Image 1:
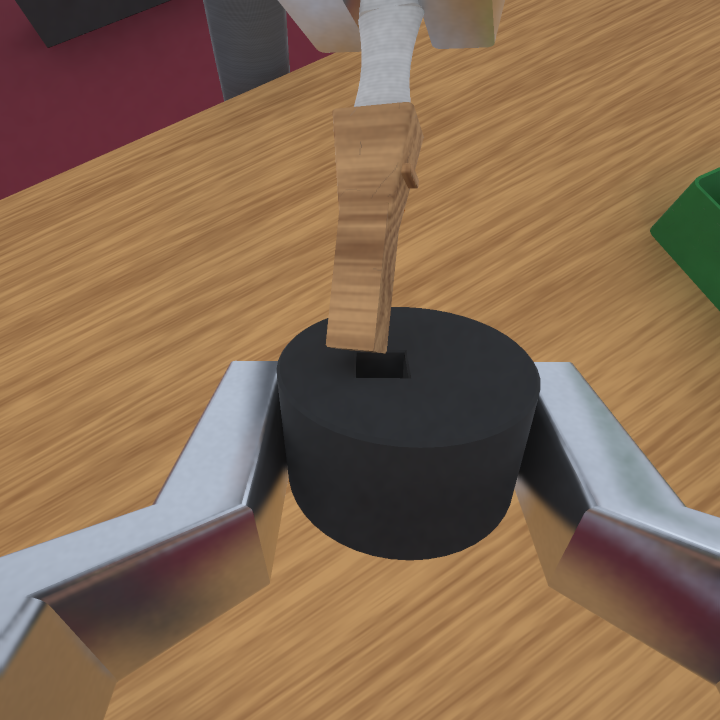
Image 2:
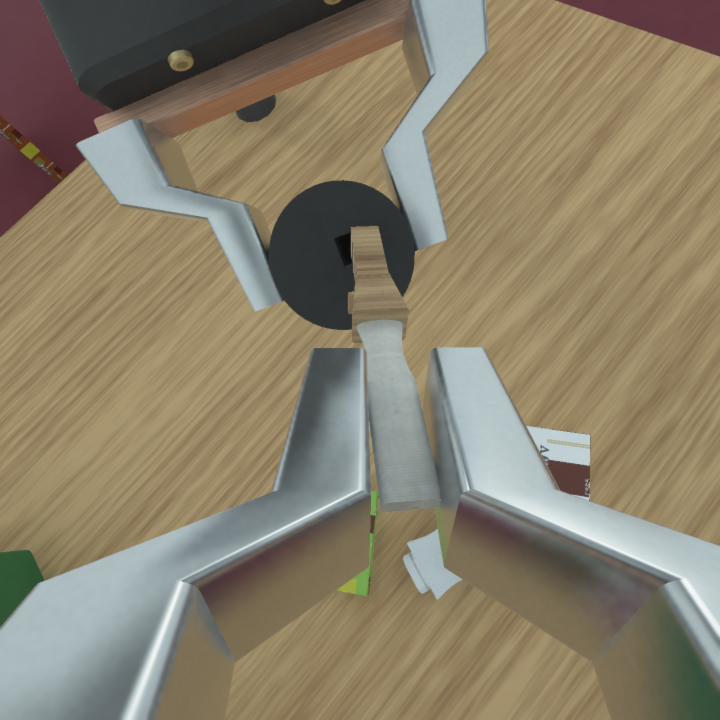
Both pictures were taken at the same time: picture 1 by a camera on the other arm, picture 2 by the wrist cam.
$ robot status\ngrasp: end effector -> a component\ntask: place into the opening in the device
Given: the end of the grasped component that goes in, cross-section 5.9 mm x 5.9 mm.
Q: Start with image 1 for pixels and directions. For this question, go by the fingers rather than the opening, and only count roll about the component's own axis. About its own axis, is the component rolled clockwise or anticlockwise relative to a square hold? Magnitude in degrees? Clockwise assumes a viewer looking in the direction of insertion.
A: Clockwise, 1°

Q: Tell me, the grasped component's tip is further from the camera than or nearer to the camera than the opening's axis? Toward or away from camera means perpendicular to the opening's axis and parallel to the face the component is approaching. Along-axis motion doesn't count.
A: Nearer

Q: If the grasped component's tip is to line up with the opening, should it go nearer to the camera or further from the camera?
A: Further

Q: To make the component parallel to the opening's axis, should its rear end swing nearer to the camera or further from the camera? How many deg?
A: Nearer, 31°

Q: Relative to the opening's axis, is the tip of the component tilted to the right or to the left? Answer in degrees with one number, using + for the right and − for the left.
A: -5

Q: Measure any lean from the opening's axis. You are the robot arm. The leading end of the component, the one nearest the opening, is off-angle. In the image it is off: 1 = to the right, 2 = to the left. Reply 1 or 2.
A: 2

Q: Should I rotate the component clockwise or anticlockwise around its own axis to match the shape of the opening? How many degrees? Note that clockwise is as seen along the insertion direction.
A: Anticlockwise, 19°

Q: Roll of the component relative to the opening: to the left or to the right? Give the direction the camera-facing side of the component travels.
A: Left

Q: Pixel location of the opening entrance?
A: [381, 363]

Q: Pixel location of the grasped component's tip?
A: [357, 350]

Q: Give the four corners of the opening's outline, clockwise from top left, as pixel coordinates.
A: [356, 350], [404, 350], [408, 377], [355, 376]

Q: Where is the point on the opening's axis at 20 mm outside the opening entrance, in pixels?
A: [386, 197]

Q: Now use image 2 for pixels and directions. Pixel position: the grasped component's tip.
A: [364, 237]

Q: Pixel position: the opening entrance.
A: [352, 247]

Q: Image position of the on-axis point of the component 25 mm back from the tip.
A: [377, 315]

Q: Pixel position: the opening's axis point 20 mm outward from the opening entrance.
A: [351, 253]

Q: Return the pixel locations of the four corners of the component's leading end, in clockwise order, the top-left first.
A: [350, 226], [378, 225], [376, 248], [350, 250]

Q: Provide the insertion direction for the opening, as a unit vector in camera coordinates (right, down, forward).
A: [-0.01, -0.30, 0.95]

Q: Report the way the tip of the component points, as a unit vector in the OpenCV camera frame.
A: [-0.09, -0.75, 0.66]

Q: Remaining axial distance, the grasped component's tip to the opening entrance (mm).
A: 3 mm

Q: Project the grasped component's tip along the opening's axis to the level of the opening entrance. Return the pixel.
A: [363, 237]

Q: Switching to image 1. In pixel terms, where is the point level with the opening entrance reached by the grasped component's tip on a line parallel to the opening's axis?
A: [357, 368]

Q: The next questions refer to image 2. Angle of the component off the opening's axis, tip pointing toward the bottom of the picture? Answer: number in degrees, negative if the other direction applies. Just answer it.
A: -31

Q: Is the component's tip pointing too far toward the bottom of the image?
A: No
